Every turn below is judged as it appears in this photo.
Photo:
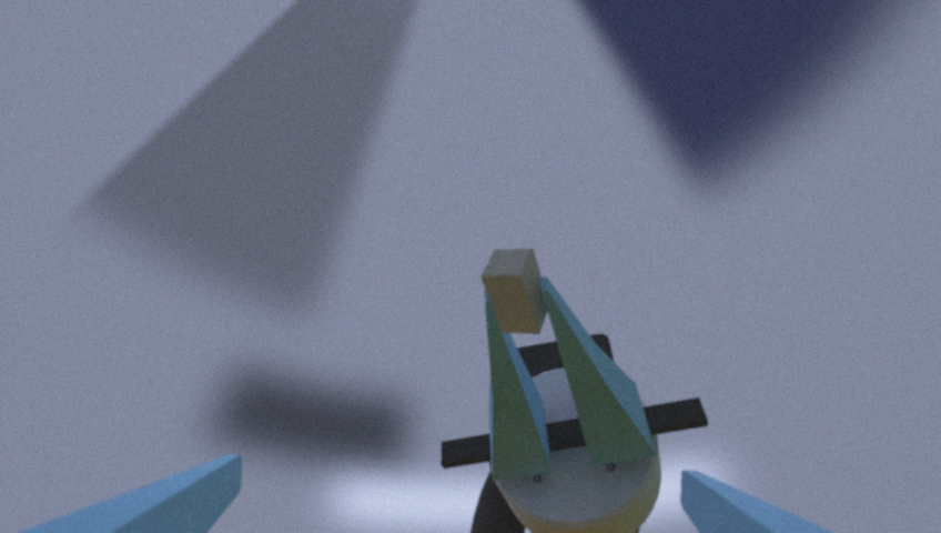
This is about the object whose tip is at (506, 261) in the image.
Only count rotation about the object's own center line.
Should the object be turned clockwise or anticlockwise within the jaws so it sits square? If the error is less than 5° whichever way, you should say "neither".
Anticlockwise
